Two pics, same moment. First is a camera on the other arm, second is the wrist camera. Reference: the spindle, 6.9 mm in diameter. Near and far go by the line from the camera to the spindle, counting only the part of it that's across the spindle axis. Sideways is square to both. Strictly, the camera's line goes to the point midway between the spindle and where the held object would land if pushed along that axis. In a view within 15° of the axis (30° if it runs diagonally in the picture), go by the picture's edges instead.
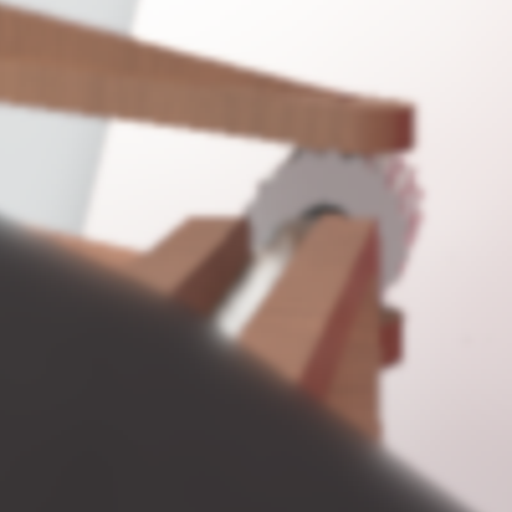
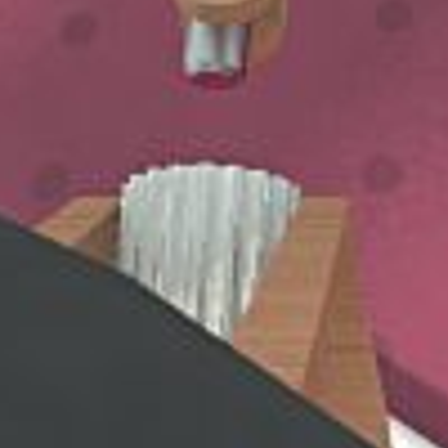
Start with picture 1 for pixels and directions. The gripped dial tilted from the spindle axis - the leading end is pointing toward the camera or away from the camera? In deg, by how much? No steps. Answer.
Toward, 1.9 deg
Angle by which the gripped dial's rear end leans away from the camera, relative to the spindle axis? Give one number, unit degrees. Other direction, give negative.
+1.9
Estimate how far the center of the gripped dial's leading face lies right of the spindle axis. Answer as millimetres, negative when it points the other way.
+2
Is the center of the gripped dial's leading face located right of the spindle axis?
Yes
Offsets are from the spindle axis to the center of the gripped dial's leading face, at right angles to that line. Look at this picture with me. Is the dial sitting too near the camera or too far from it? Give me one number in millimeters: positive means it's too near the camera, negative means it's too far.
-1 mm
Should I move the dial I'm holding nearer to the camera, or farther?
I should move it nearer.
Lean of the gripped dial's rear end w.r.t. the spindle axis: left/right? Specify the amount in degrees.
Right, 1.2 deg
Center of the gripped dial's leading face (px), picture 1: (324, 237)
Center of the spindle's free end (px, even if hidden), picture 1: (298, 249)
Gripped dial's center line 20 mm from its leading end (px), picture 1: (346, 204)
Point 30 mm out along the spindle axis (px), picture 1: (337, 187)
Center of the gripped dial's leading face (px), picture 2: (214, 193)
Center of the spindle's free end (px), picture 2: (212, 81)
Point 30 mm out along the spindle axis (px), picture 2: (172, 369)
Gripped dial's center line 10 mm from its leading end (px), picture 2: (205, 290)
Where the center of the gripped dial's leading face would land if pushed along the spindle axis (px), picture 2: (228, 85)
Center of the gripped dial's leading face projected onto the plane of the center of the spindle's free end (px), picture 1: (307, 266)
